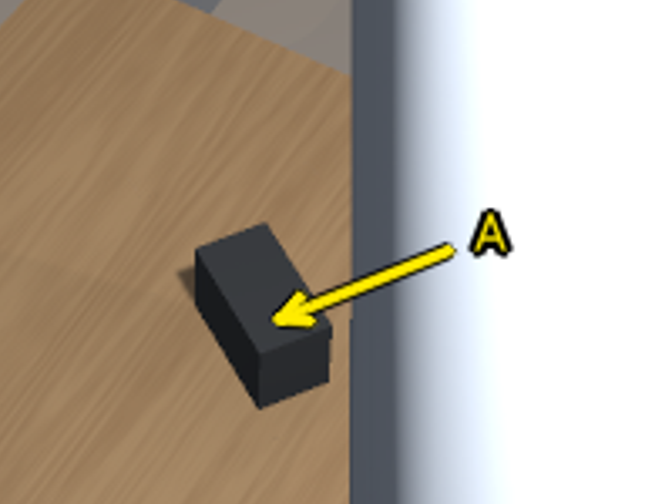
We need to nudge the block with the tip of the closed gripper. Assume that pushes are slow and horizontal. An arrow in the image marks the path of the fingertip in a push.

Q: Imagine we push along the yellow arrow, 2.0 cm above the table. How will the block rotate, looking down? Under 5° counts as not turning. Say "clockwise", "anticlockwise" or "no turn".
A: clockwise
